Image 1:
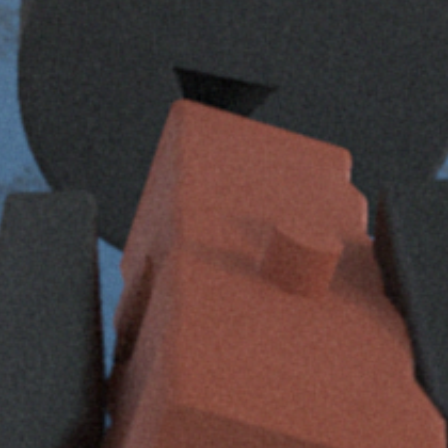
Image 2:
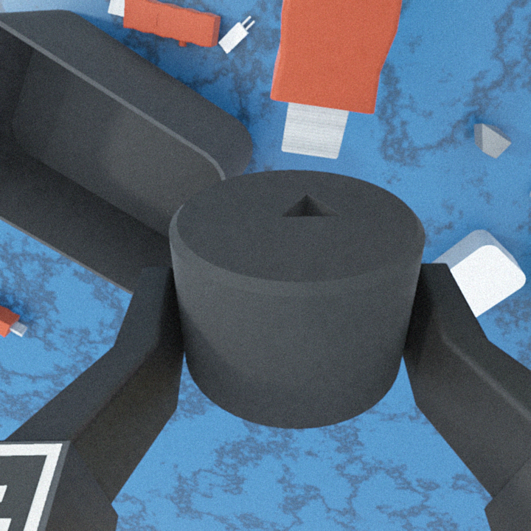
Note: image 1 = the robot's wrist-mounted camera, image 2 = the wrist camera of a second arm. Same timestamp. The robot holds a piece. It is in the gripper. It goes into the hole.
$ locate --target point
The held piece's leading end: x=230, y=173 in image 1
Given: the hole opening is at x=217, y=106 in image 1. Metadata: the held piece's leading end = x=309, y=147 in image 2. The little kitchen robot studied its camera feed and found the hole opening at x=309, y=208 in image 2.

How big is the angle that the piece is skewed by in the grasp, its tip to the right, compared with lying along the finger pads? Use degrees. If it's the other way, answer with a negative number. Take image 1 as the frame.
3
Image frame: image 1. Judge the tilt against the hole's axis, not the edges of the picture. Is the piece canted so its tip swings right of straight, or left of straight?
Right
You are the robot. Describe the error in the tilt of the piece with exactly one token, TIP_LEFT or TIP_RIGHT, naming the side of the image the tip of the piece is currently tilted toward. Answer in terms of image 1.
TIP_RIGHT
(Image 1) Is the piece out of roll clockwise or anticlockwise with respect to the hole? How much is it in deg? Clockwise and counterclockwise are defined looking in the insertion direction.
4° clockwise
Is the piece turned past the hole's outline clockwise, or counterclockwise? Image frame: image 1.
clockwise
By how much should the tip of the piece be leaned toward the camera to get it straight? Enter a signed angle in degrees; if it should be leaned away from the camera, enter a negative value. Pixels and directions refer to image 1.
10°
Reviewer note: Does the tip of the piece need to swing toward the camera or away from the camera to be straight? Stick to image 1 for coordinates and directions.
The tip needs to swing 10° toward the camera.
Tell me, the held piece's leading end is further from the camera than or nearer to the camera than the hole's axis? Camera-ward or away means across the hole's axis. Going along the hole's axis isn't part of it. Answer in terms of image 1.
Further
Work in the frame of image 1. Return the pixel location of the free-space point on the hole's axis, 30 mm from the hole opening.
x=254, y=252
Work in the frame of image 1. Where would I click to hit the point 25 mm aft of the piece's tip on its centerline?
x=238, y=270
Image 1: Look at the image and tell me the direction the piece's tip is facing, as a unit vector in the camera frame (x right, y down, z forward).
[0.01, -0.33, 0.94]
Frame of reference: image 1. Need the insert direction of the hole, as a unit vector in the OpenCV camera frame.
[-0.08, -0.48, 0.88]
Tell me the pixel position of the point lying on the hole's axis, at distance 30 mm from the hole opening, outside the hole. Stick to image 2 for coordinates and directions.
x=317, y=44
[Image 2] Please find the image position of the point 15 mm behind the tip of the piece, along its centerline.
x=325, y=66
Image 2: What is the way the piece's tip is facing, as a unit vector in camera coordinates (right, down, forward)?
[-0.12, 0.75, 0.65]
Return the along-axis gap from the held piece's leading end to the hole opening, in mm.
12
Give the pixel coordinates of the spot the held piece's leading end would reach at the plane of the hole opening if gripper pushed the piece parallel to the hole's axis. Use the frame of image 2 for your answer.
x=306, y=204
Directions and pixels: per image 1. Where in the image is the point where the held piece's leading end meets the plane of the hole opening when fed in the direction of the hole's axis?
x=217, y=121
